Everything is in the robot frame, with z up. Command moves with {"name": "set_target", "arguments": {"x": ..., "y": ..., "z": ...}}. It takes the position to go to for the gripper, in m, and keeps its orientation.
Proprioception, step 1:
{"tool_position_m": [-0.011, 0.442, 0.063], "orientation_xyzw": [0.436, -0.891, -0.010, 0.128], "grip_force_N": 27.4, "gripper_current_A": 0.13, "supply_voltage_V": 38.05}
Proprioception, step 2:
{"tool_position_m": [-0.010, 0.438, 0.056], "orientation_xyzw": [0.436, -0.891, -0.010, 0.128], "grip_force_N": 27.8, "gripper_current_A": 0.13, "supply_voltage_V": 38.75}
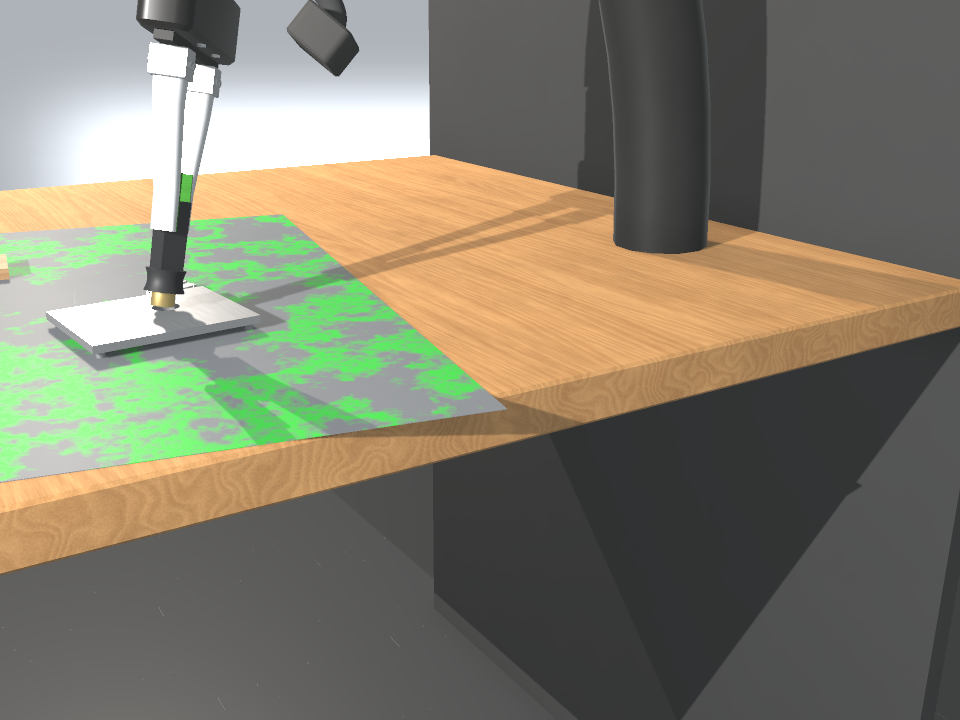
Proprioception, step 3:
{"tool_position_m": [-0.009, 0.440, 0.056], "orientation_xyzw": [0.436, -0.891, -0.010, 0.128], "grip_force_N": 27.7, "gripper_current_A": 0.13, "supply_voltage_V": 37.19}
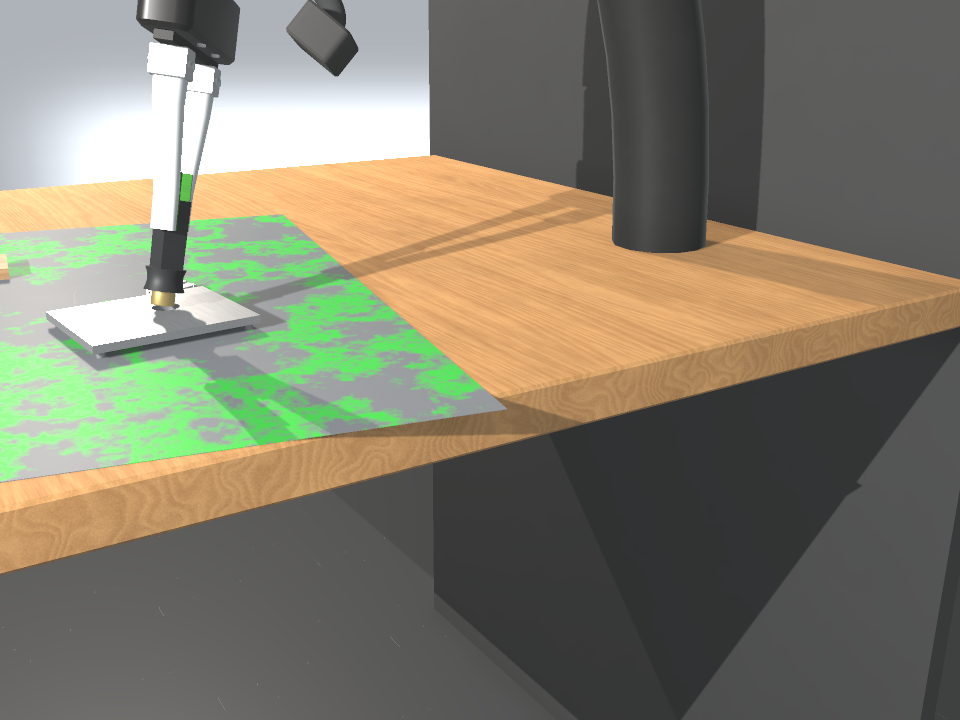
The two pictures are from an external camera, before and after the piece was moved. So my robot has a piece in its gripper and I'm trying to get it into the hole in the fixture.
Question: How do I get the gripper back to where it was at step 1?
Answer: {"name": "set_target", "arguments": {"x": -0.011, "y": 0.442, "z": 0.063}}
